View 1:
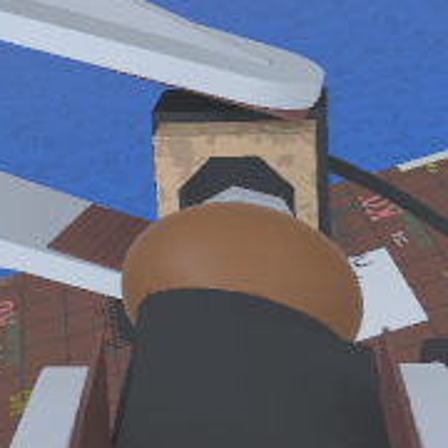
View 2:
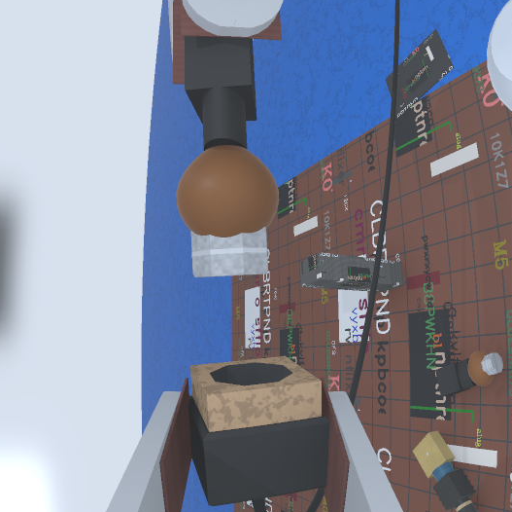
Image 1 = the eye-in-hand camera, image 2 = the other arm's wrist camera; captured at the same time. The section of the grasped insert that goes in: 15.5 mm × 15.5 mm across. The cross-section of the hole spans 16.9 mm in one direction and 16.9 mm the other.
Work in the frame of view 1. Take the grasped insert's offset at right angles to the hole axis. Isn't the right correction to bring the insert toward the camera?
No

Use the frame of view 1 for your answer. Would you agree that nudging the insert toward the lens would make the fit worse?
Yes

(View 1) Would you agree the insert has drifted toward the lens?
Yes

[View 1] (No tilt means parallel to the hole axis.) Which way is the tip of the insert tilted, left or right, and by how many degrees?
Left, 5 degrees

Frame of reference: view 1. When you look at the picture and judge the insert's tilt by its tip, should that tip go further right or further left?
The tip should go further right.

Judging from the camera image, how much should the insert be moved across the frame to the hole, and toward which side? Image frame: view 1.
2 mm toward the left

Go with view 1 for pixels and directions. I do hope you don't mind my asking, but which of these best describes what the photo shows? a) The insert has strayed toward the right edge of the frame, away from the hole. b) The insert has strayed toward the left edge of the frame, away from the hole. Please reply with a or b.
a

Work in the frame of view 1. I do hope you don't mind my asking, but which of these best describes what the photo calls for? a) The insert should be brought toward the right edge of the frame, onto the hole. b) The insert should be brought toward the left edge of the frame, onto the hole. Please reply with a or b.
b
